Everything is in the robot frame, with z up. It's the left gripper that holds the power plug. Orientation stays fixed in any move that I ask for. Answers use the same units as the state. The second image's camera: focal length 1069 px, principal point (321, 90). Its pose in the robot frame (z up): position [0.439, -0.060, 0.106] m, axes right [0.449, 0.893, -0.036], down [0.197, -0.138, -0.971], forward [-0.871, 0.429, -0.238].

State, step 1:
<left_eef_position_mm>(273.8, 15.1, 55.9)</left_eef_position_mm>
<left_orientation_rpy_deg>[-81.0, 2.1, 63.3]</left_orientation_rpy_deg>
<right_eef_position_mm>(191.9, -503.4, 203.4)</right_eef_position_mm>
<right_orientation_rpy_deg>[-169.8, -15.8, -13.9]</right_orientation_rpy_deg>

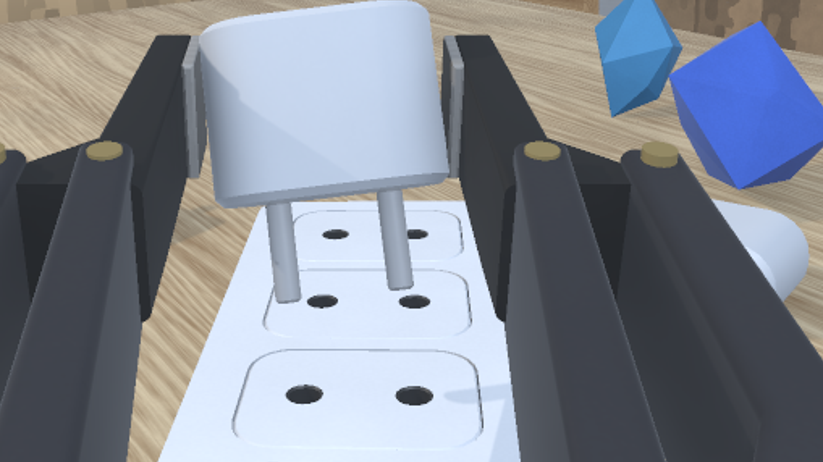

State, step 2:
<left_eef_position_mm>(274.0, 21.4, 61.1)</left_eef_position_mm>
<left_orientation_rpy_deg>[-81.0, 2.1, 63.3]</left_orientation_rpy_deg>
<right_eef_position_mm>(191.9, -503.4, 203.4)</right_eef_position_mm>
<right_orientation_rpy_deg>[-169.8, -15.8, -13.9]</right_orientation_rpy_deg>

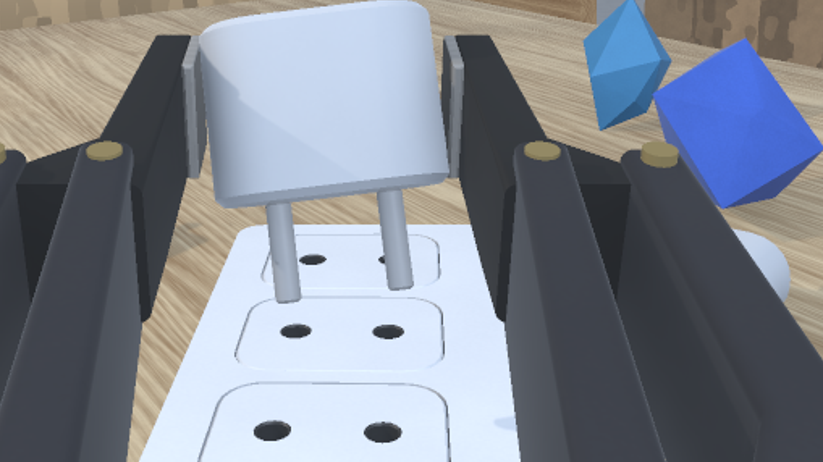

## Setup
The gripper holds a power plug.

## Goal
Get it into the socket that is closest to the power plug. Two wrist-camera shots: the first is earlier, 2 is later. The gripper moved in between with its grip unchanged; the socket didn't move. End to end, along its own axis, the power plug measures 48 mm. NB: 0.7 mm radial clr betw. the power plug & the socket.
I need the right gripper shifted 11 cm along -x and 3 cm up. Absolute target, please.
(81.9, -503.4, 233.4)

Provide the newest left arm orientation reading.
[-81.0, 2.1, 63.3]
